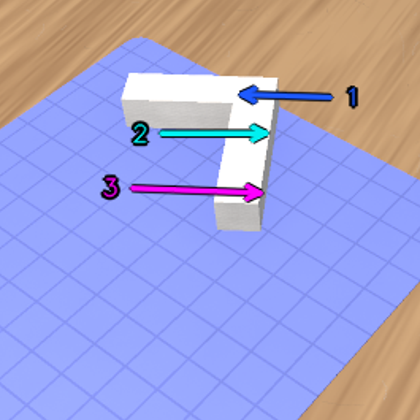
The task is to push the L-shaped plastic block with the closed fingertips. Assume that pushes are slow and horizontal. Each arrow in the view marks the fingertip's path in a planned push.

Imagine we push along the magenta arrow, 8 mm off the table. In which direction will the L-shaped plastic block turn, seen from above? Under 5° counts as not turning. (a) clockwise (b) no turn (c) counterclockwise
c
